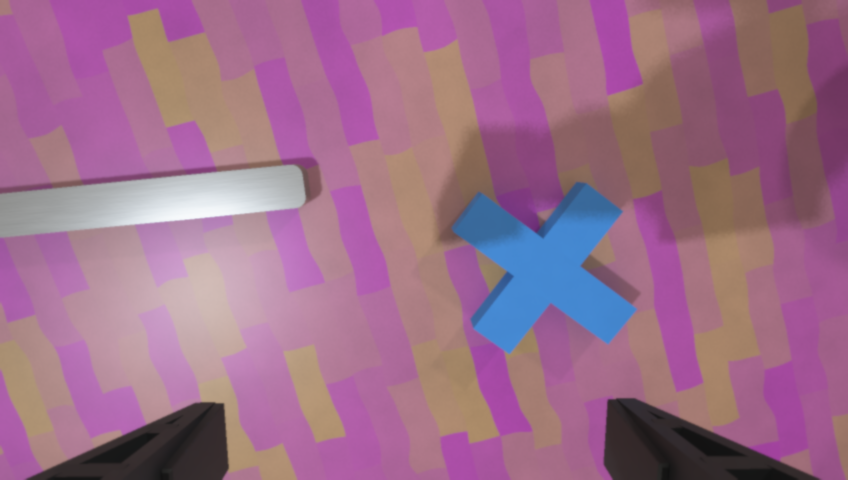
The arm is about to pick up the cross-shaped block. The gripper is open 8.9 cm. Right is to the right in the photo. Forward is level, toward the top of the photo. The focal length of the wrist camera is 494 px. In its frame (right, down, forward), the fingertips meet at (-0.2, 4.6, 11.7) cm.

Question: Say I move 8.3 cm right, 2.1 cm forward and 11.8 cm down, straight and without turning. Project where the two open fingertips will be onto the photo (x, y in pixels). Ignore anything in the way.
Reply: (500, 251) and (689, 250)

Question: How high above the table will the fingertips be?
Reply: 0.0 cm

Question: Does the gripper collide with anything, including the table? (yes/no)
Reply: yes

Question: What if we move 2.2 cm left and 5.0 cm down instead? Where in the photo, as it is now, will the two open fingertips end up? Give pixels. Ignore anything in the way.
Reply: (216, 353) and (483, 351)

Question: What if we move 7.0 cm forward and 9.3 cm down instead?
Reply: (303, 143) and (527, 143)

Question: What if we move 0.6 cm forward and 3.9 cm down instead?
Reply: (273, 347) and (558, 345)

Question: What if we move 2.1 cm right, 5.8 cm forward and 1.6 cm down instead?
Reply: (321, 181) and (677, 180)

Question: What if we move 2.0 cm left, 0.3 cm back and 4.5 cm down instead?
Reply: (218, 367) and (491, 365)
